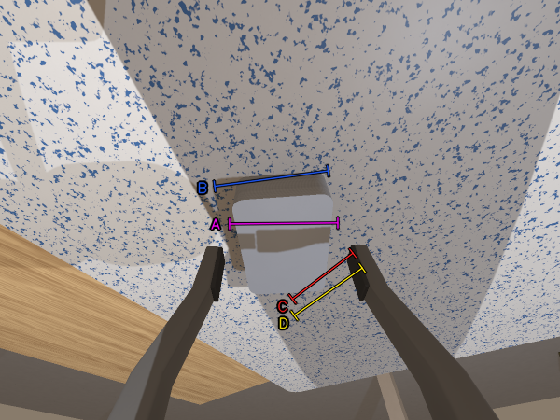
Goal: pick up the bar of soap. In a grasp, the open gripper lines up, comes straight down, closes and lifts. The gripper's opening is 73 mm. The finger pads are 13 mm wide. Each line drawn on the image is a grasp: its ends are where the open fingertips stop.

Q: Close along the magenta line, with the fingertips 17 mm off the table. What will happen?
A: It's held firmly, and lifts cleanly.
